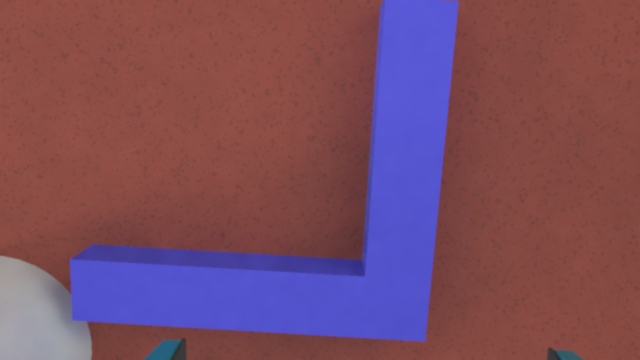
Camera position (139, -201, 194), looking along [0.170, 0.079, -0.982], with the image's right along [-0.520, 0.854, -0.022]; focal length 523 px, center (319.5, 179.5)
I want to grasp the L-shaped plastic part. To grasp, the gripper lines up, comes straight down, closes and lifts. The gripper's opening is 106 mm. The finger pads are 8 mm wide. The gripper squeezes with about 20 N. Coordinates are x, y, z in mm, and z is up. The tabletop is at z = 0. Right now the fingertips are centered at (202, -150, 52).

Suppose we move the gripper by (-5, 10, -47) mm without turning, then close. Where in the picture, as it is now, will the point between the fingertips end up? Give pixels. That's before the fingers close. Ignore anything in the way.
(386, 294)

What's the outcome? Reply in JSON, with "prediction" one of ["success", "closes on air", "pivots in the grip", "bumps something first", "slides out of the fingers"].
{"prediction": "bumps something first"}

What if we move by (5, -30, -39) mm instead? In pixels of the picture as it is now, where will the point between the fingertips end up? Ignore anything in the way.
(280, 270)

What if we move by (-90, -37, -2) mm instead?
(430, 16)

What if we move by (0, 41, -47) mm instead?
(446, 344)

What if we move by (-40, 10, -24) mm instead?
(450, 237)
